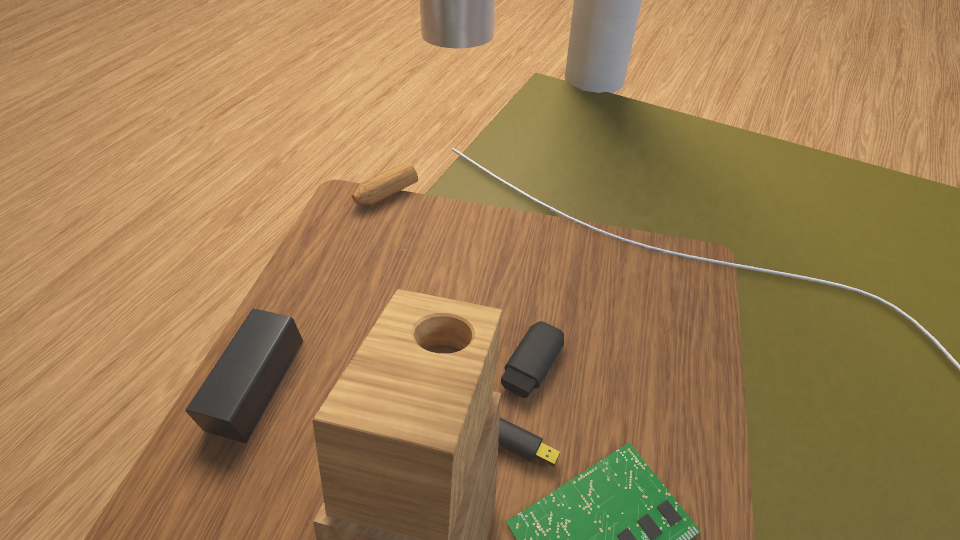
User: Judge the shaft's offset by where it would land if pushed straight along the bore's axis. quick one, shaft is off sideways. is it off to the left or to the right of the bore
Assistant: to the right

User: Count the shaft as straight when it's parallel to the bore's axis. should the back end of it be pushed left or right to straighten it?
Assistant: right

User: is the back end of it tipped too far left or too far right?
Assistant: left

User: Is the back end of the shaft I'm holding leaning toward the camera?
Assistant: Yes.

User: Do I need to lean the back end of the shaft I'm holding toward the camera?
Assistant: No.

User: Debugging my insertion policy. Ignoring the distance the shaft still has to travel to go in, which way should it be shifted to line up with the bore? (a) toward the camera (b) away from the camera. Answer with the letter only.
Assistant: a

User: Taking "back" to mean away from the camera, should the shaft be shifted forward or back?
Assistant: forward
